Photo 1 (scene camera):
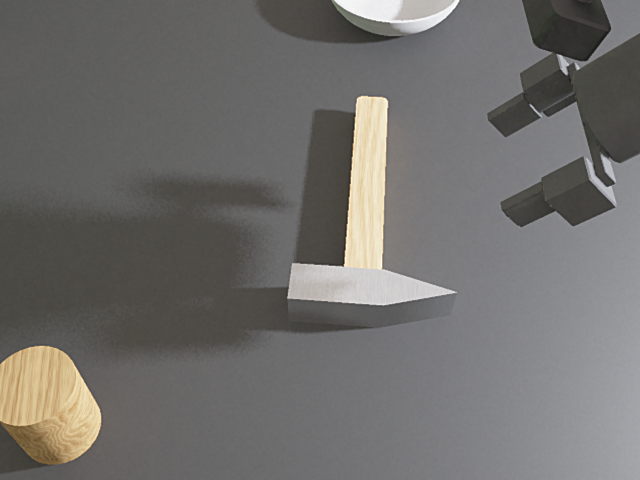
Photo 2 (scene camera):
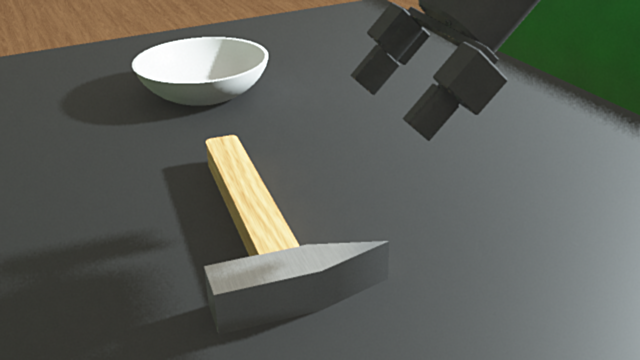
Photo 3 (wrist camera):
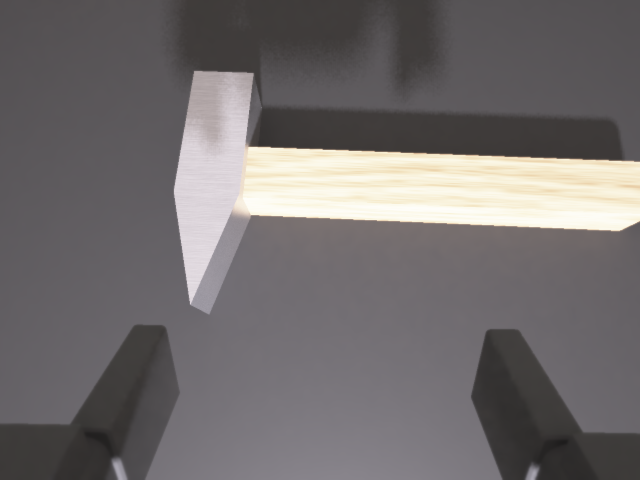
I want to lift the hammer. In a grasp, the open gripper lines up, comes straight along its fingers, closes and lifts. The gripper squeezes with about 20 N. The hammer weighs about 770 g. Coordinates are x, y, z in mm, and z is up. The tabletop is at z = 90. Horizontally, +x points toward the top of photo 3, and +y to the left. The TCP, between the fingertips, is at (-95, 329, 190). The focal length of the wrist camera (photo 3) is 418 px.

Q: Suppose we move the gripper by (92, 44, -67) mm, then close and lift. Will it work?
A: Yes.
